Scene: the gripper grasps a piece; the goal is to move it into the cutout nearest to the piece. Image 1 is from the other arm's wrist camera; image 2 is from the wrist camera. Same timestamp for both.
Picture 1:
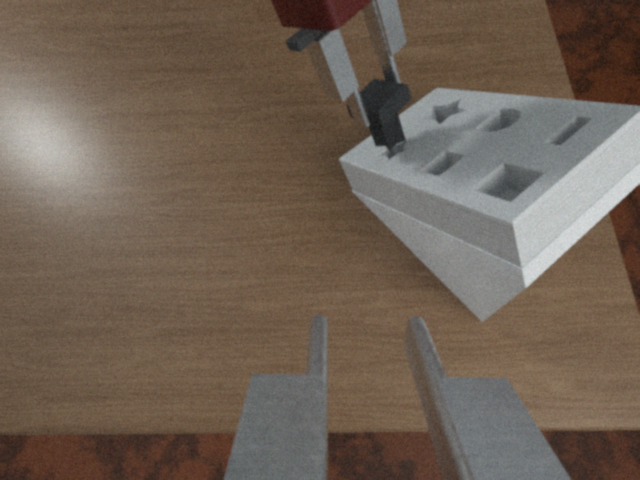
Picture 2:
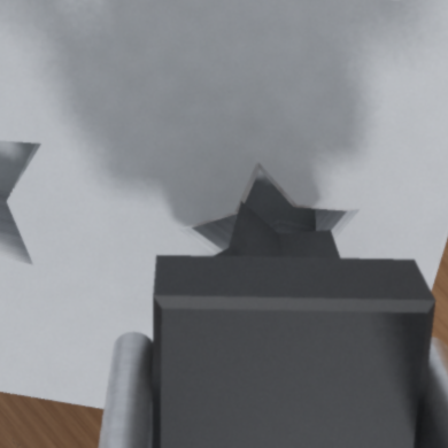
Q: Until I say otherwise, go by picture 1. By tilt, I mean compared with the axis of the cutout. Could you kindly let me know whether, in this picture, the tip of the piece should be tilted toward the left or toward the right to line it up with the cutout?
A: The tip should be tilted toward the right.
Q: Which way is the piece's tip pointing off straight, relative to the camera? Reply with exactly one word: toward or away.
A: away
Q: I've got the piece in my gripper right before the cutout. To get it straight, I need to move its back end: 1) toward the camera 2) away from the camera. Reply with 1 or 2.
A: 2
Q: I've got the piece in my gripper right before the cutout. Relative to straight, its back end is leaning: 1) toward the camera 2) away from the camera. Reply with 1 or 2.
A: 1
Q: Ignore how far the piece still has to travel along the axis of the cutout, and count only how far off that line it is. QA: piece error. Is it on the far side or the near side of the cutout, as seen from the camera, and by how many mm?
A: Far side, 1.2 mm
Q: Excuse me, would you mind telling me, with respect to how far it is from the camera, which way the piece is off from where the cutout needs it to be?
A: Too far from the camera
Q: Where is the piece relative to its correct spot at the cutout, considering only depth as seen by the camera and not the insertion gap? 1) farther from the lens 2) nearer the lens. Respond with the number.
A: 1
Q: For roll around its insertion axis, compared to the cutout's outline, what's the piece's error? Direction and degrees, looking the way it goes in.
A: Counterclockwise 7°
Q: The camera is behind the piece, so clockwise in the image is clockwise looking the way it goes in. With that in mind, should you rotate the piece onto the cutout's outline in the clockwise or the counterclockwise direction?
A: Rotate it in the clockwise direction.
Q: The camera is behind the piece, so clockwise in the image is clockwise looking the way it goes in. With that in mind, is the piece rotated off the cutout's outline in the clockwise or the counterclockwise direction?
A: It's rotated off in the counterclockwise direction.
